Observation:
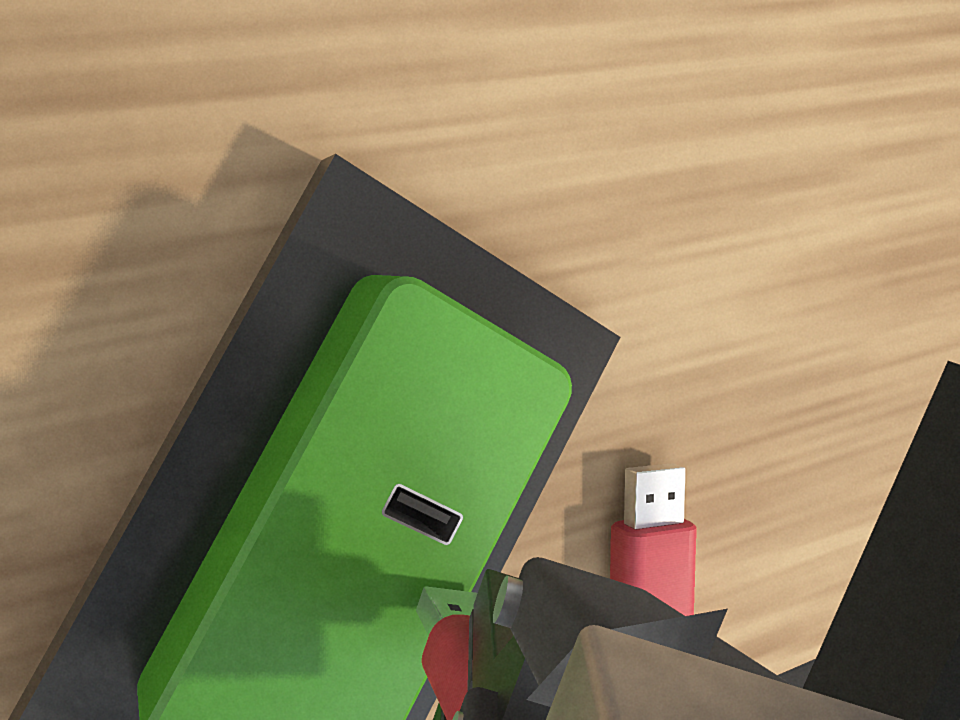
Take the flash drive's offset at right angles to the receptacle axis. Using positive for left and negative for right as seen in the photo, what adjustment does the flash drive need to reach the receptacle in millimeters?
+4.2 mm
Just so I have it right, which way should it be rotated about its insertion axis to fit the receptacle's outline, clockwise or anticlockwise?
Clockwise
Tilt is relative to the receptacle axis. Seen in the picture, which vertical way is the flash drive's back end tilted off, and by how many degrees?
Down, 11°
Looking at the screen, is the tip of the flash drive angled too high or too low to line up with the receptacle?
Too high
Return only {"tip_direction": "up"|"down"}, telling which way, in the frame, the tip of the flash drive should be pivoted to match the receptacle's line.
{"tip_direction": "down"}
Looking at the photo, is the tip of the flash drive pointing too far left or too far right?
It's pointing too far right.
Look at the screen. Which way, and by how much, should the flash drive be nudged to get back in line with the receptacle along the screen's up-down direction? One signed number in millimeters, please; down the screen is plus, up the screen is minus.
-14.0 mm
